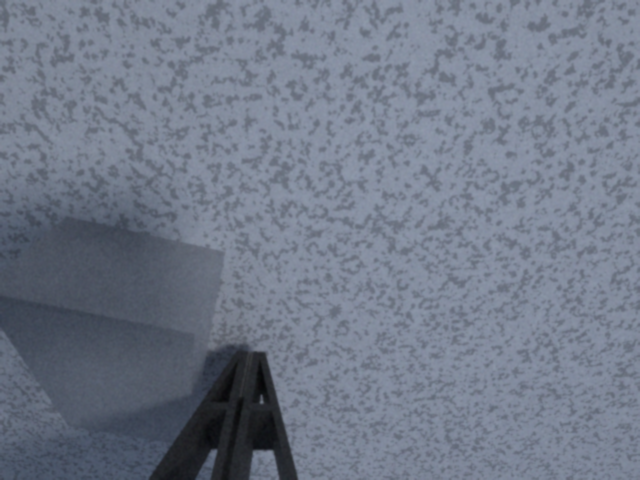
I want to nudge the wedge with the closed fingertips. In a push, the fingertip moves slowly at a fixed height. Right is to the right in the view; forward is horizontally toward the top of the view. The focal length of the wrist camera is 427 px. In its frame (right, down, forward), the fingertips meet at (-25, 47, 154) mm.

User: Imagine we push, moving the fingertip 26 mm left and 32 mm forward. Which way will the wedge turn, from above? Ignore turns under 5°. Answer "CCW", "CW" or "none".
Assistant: CCW
